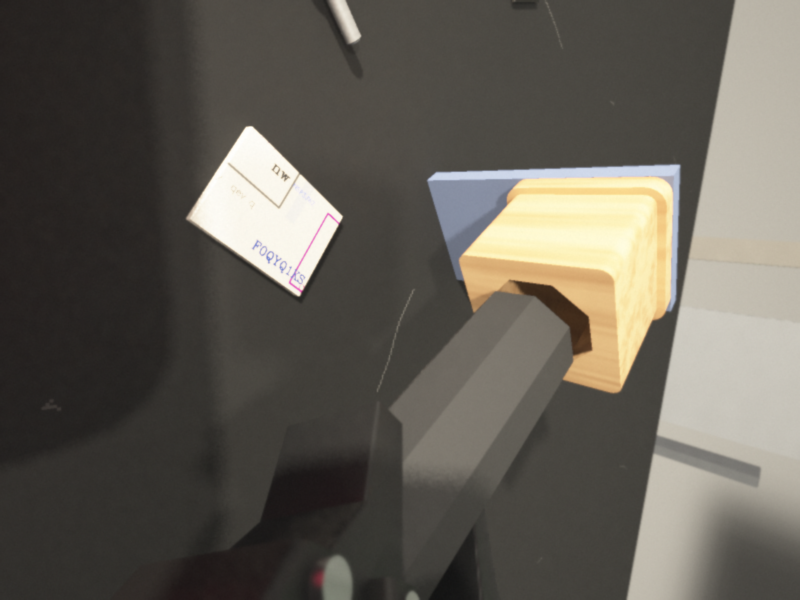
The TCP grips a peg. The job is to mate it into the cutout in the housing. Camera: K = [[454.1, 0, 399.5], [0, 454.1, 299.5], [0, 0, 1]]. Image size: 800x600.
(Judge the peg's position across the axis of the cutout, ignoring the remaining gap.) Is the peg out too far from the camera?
Yes
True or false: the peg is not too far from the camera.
False
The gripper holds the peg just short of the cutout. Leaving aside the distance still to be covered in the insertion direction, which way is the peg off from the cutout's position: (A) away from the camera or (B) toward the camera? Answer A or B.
A
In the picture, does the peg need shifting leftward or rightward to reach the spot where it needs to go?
It needs shifting rightward.
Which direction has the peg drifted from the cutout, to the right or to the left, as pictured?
It has drifted to the left.
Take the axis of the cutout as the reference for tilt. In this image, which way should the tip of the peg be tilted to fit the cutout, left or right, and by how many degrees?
Left, 2 degrees
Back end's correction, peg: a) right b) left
a
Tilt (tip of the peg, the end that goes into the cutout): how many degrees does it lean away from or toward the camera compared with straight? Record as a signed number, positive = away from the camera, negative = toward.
4°
